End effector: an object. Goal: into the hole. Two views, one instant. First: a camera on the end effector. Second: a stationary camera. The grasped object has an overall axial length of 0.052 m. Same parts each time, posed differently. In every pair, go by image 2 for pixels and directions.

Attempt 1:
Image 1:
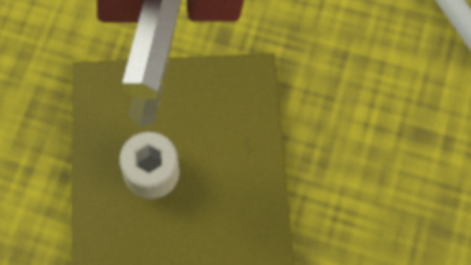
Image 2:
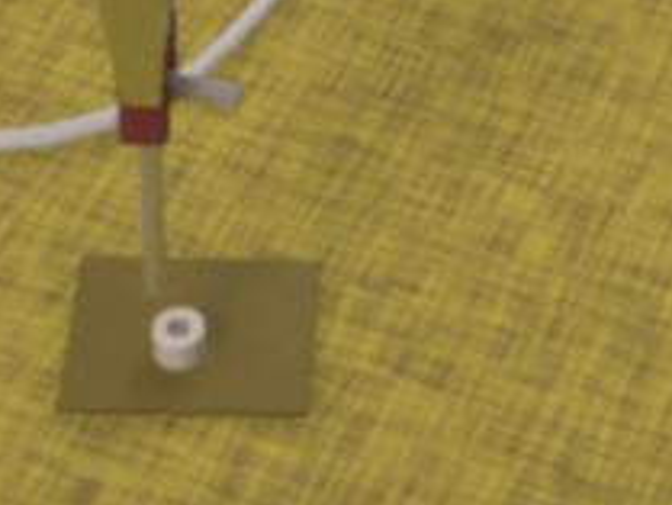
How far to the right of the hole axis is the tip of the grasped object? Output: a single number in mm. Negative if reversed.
-4

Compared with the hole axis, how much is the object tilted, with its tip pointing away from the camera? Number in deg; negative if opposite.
-8

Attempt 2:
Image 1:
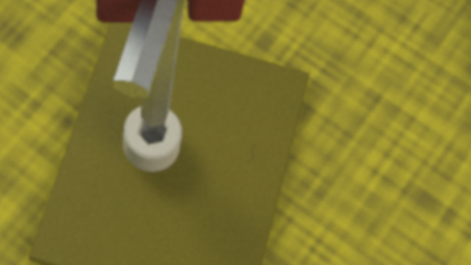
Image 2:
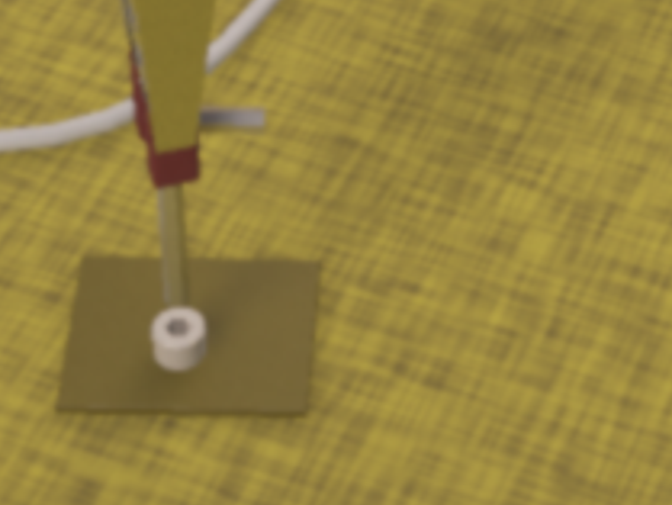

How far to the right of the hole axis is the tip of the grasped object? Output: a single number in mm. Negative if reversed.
0

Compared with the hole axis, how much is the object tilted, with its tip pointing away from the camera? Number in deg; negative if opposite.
0

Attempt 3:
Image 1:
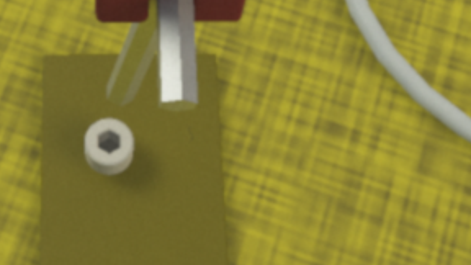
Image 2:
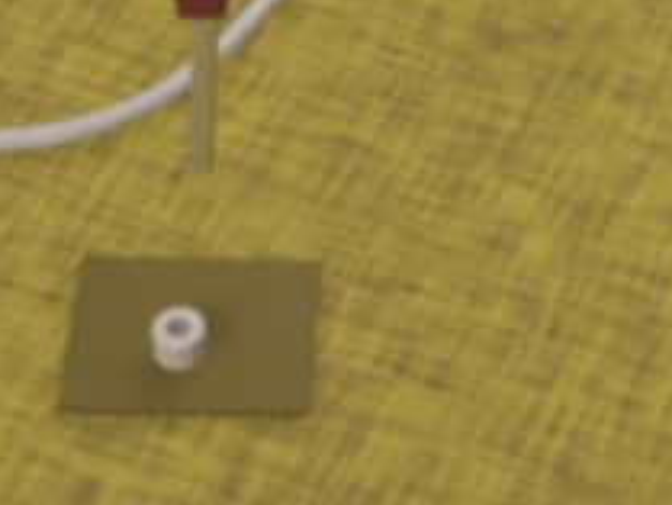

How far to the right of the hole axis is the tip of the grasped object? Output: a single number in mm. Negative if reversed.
6

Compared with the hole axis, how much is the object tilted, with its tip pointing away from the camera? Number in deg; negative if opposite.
-6

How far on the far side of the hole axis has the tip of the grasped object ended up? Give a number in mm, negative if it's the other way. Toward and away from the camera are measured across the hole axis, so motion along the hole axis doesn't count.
1

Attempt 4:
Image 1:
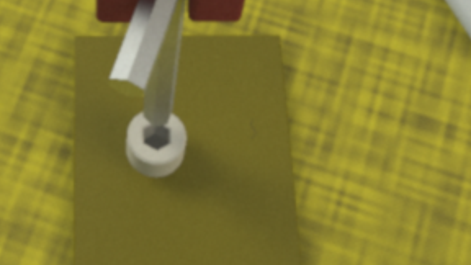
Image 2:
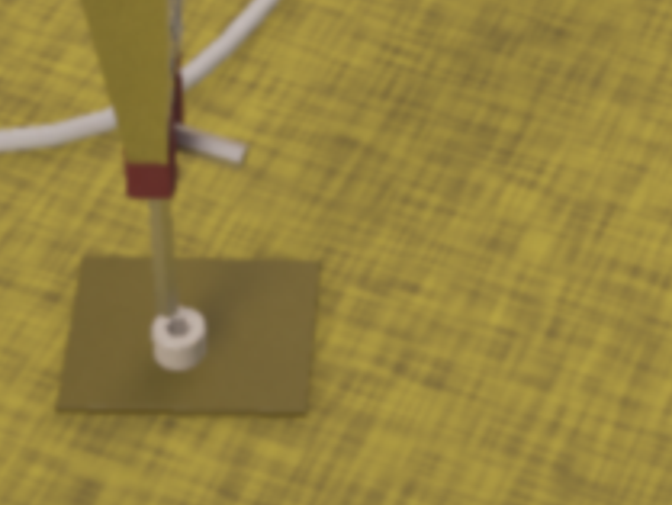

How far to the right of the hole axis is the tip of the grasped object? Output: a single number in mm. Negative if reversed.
-2

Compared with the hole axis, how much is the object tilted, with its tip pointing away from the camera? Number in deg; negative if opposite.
0

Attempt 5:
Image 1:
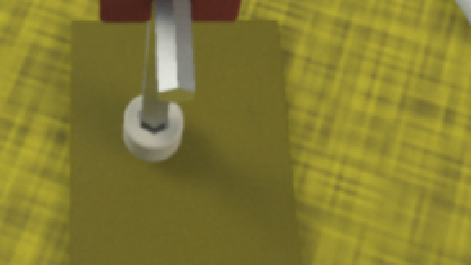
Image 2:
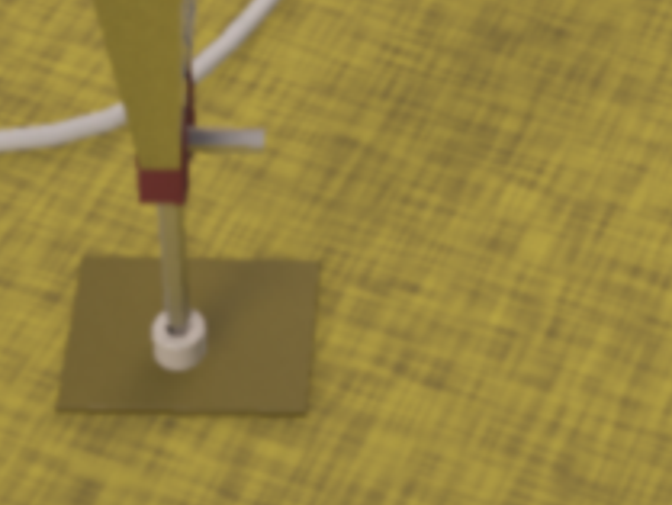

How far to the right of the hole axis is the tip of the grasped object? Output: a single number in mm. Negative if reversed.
0

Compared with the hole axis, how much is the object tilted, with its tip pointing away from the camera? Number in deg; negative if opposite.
0

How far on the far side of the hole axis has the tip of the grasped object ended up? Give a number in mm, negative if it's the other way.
0
